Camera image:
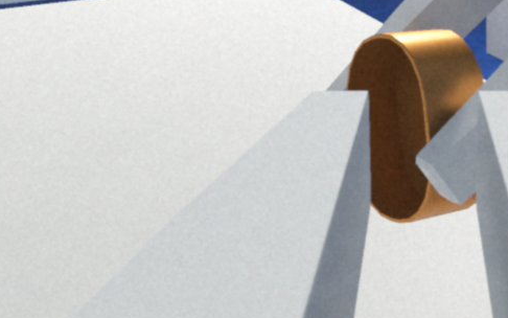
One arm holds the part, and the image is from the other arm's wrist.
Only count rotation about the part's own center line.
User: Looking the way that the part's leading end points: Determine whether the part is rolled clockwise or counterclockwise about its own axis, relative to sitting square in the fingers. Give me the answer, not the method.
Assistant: clockwise
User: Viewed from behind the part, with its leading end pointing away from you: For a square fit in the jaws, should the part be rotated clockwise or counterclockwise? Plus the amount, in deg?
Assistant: 18° counterclockwise
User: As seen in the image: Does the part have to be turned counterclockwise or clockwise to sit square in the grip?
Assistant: clockwise
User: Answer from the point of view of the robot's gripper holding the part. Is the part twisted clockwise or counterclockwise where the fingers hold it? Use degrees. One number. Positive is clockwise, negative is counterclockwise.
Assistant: +18
